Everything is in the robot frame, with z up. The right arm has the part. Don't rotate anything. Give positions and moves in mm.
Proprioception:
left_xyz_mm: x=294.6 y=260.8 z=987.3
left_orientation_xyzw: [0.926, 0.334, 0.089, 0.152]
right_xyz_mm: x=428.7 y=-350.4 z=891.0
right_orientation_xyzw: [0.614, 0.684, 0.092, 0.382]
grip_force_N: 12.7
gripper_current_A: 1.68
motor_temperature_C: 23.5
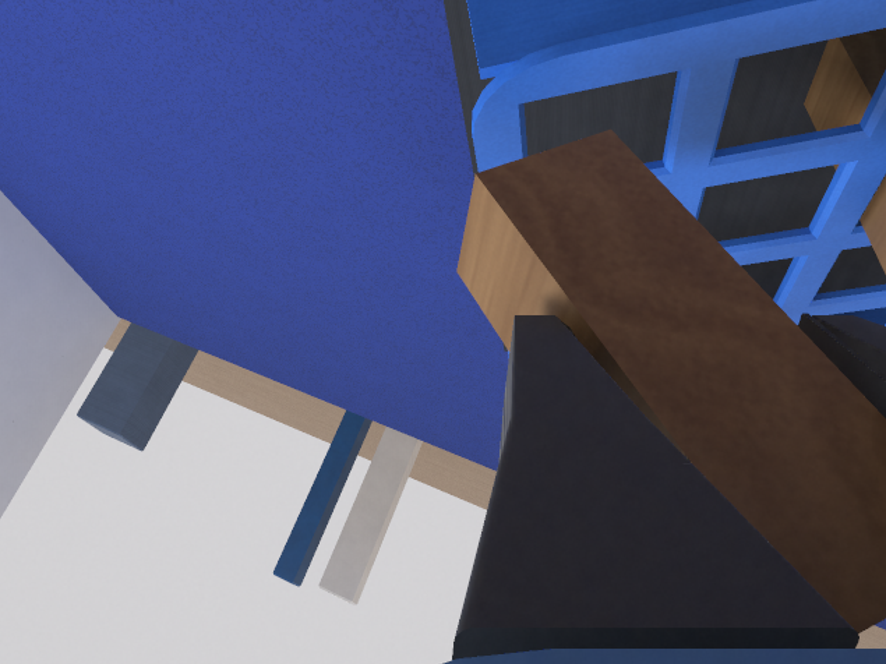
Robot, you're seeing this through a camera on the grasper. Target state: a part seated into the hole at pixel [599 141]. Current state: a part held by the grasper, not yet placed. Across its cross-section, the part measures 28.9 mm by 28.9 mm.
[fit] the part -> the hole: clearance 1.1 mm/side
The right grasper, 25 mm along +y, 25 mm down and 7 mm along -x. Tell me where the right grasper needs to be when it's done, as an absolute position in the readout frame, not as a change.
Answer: x=421.7 y=-325.4 z=866.0
